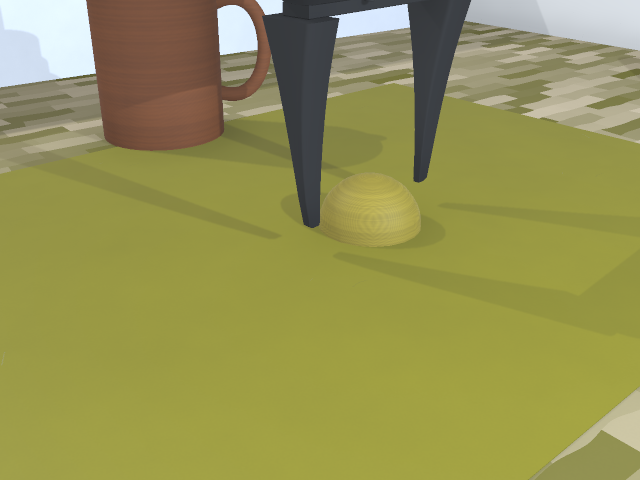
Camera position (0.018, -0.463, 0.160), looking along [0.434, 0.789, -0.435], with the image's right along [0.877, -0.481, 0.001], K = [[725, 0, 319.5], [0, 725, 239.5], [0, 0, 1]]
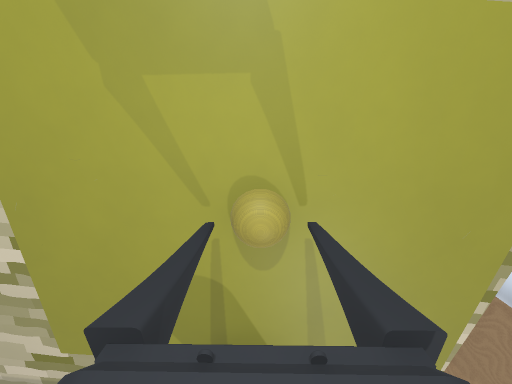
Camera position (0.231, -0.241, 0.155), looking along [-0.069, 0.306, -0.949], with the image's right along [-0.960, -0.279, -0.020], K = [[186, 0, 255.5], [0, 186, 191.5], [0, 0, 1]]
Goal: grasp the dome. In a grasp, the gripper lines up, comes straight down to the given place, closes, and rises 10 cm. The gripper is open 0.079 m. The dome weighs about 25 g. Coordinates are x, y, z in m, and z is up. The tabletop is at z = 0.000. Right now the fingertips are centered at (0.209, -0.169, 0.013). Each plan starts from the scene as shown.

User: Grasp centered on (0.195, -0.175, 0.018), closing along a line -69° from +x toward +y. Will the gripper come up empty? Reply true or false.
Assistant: true

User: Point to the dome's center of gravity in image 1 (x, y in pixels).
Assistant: (370, 206)

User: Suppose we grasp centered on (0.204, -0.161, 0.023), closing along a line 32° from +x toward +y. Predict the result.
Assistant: It slips out of the fingers as they lift.

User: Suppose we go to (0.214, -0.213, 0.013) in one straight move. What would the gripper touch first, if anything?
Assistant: Nothing
